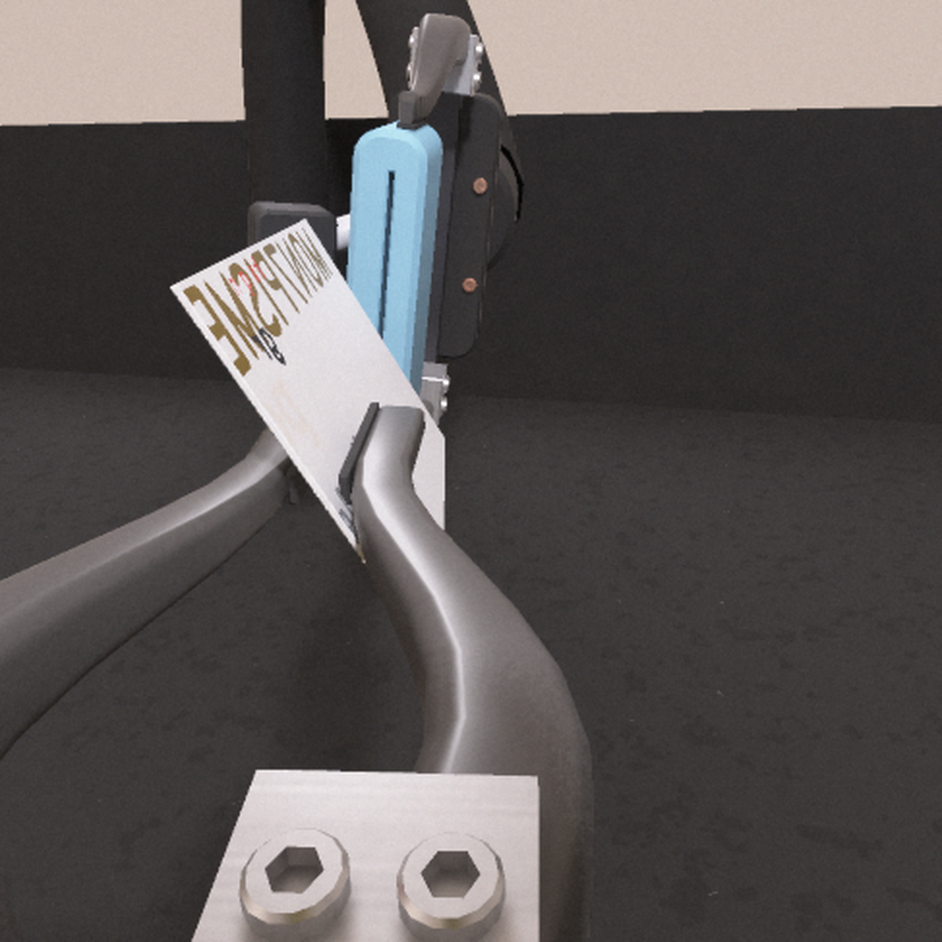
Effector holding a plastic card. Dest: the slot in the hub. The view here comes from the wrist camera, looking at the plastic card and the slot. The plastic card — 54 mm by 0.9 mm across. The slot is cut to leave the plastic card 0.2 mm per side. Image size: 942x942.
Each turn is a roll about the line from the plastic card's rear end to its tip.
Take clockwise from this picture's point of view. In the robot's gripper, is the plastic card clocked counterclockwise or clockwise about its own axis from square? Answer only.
counterclockwise
